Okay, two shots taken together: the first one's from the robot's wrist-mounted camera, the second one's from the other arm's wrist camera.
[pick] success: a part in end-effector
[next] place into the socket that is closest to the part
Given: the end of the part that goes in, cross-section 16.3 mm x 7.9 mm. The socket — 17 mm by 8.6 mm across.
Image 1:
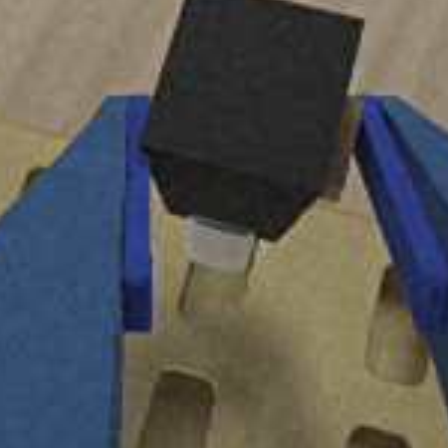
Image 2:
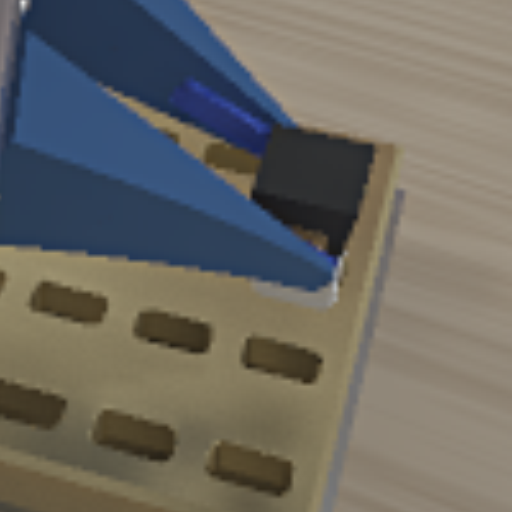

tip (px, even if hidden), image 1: (229, 208)
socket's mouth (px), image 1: (219, 270)
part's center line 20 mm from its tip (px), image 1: (242, 143)
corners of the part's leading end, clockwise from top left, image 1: (216, 146), (273, 161), (243, 274), (183, 258)
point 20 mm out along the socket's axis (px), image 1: (227, 222)
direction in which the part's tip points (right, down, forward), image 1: [0.00, 0.42, 0.91]
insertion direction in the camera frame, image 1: [0.00, 0.43, 0.90]
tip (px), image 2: (294, 288)
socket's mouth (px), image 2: (281, 358)
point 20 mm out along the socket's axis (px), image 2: (291, 301)
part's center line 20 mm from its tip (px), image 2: (305, 221)
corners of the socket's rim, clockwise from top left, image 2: (247, 333), (324, 353), (315, 385), (237, 364)
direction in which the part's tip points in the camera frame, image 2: [-0.02, 0.67, 0.75]
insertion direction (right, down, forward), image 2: [-0.02, 0.67, 0.74]
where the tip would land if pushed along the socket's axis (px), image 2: (281, 358)
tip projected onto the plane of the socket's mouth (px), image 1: (218, 269)

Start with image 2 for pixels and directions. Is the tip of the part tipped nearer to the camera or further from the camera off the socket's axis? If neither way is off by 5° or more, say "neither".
neither

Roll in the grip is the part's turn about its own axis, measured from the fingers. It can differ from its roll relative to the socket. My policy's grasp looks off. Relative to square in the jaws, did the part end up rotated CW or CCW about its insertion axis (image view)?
CW

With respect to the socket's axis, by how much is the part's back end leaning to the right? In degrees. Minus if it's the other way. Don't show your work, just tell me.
0

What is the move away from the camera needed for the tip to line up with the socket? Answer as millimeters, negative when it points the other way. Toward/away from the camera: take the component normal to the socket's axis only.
-0.1
